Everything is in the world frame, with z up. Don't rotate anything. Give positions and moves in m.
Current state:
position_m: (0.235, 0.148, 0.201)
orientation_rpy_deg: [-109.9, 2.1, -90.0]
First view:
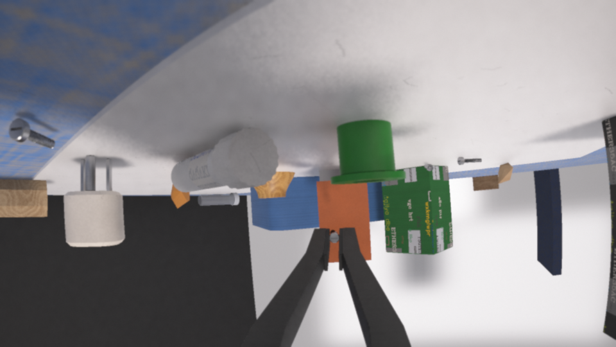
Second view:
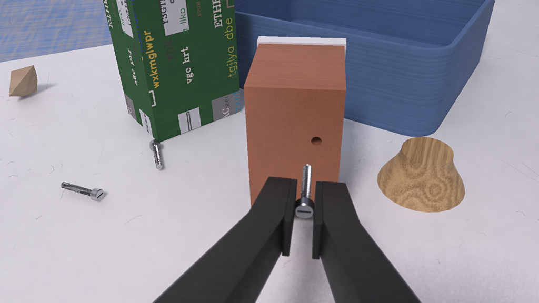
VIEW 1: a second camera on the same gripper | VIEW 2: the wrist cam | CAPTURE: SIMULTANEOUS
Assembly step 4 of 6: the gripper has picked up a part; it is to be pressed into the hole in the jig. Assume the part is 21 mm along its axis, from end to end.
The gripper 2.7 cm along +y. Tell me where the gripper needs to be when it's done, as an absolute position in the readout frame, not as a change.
(0.235, 0.175, 0.201)
